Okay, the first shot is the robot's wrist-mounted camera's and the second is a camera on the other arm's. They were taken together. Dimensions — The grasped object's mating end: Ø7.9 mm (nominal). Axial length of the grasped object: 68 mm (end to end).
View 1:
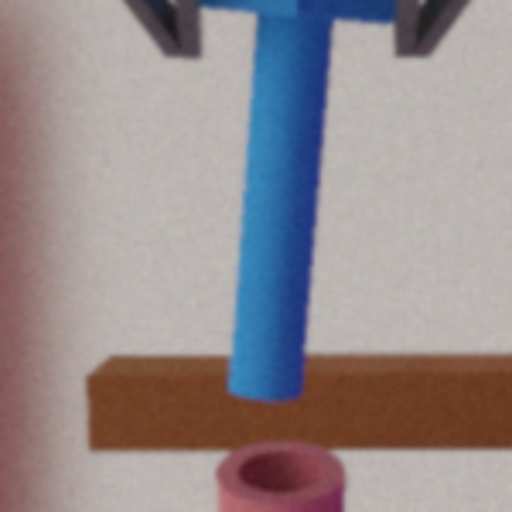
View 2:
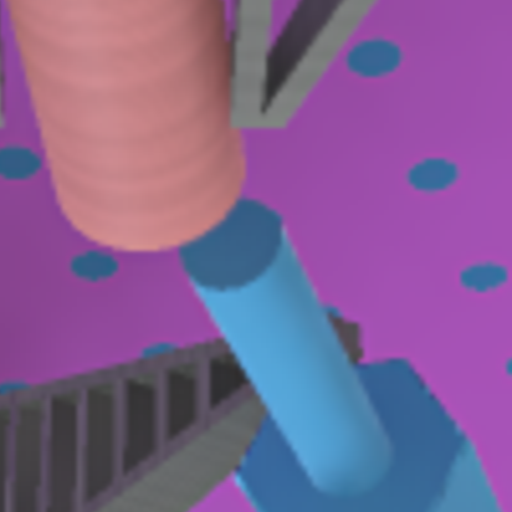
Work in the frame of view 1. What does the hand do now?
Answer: Tilt the grasped object's back end 5° left and 11° to the near side, pivoting on its leading end. Shift the grasped object 1 mm right and 5 mm to the near side. Then push it straight in.
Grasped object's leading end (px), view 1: x=265, y=390
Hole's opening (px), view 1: x=280, y=471
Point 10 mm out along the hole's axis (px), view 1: x=279, y=386
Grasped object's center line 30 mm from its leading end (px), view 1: x=288, y=106
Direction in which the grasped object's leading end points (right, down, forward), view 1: [-0.09, 0.96, 0.25]
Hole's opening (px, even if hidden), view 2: x=150, y=172
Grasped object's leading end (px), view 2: x=230, y=243
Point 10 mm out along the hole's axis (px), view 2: x=166, y=254
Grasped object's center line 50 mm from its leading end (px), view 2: x=375, y=506
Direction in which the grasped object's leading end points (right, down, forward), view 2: [-0.32, -0.35, -0.88]
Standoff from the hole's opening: 7 mm
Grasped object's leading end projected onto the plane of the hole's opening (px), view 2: x=221, y=185
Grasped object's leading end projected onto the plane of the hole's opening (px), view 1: x=266, y=448
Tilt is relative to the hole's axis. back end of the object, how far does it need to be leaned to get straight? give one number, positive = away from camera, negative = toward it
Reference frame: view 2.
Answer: -4°
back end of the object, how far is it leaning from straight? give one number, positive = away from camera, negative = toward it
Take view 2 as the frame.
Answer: +4°
